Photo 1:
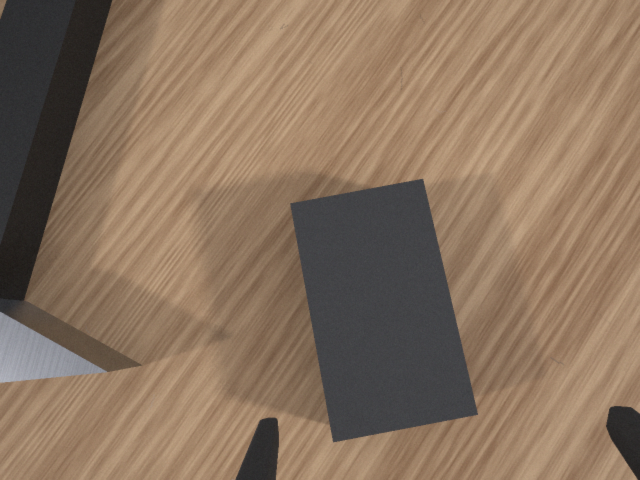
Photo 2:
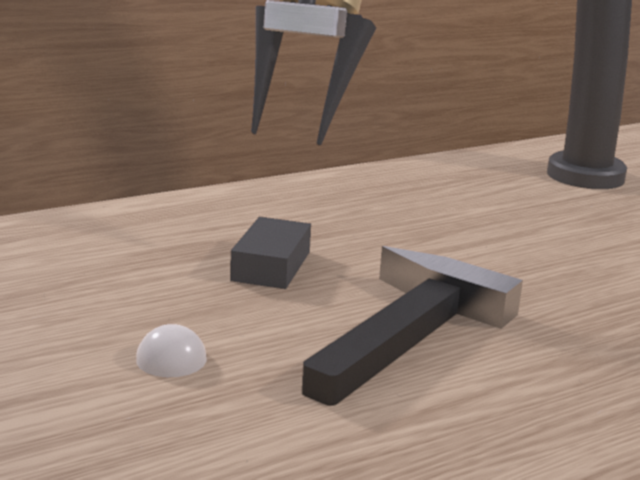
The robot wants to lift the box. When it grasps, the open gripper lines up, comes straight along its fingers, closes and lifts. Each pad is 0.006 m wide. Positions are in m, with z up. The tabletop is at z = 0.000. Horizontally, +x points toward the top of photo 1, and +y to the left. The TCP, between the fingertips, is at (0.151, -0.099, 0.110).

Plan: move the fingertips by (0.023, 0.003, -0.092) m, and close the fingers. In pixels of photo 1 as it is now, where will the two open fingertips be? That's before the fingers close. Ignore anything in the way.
(298, 315) and (457, 310)

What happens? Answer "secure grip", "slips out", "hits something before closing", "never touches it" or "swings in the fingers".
secure grip
